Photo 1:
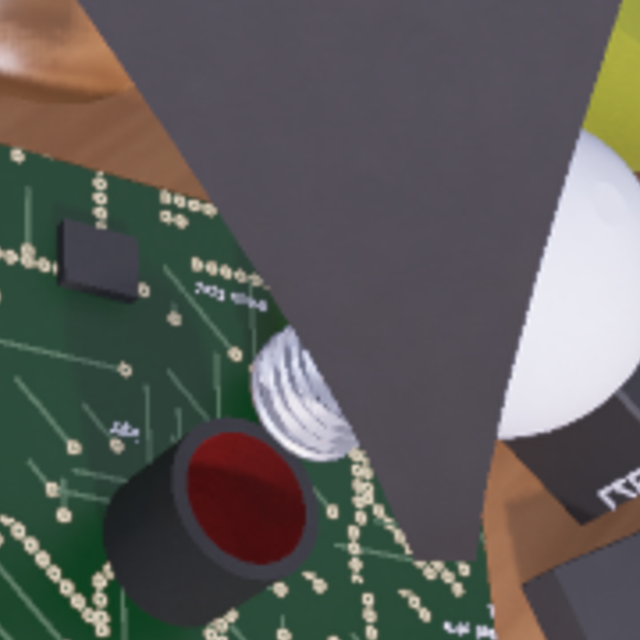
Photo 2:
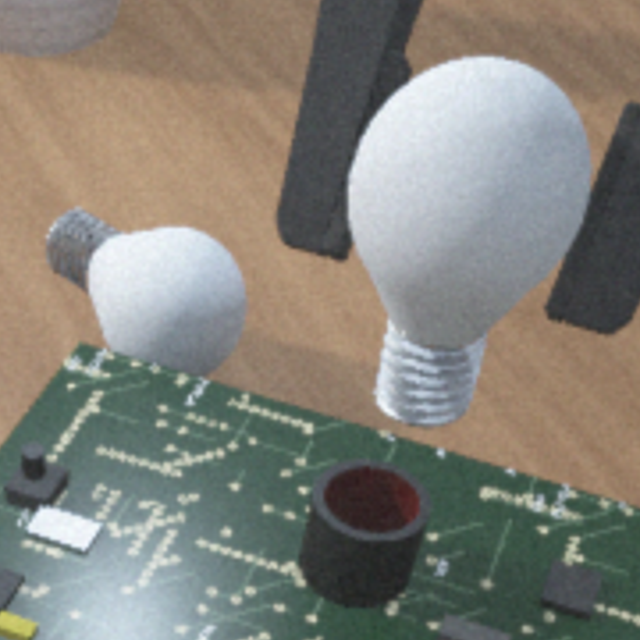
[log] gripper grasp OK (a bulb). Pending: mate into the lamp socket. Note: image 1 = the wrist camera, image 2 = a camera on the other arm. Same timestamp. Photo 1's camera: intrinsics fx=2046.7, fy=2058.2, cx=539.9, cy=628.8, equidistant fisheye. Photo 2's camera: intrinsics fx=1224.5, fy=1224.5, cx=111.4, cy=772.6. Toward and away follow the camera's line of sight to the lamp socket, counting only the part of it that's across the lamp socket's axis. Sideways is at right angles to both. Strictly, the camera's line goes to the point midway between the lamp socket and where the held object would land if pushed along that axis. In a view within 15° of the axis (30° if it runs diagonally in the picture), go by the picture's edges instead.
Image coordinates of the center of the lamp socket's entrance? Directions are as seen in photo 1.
x=247, y=497

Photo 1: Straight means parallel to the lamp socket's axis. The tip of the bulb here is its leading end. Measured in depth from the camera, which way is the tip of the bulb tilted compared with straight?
Away from the camera

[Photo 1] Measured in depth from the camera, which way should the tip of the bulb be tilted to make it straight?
Toward the camera

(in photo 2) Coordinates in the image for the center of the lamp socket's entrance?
x=371, y=499

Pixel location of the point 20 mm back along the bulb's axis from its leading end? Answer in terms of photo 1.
x=445, y=307

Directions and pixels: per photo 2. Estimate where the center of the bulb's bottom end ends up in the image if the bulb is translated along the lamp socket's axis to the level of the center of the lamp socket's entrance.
x=397, y=489

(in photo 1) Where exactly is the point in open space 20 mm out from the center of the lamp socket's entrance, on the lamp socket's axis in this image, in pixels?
x=373, y=409

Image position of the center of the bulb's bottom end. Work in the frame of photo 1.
x=305, y=398

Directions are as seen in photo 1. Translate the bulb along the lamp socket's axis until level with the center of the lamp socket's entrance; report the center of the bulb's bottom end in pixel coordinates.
x=215, y=464

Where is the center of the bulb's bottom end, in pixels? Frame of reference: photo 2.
x=422, y=400

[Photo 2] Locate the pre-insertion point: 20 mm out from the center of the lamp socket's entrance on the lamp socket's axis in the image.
x=403, y=374

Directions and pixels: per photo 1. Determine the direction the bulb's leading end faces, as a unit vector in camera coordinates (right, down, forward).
[-0.64, 0.28, 0.72]

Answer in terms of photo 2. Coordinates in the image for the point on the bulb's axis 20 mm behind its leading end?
x=453, y=251
